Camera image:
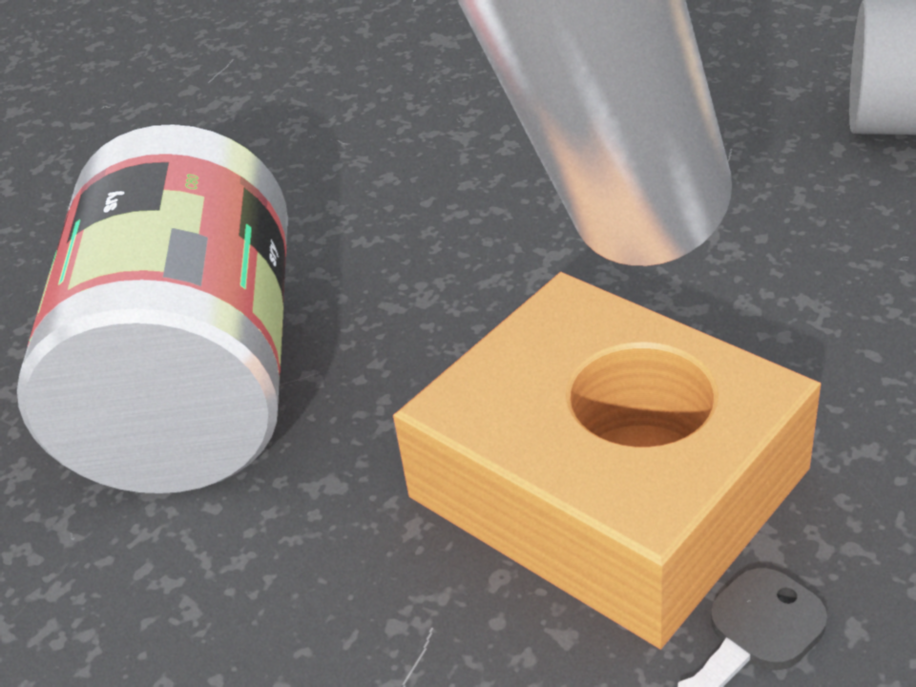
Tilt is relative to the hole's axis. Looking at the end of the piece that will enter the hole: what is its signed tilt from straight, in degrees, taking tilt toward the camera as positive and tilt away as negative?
-25°
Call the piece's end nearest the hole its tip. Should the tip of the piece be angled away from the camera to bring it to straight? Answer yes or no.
no
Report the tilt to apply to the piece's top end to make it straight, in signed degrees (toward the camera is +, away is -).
-25°
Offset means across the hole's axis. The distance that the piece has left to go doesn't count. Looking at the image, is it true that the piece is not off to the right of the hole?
No
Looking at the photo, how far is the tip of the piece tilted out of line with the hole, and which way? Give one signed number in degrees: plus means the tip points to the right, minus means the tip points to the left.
11°
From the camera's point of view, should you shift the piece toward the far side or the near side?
The far side
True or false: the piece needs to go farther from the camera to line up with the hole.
True
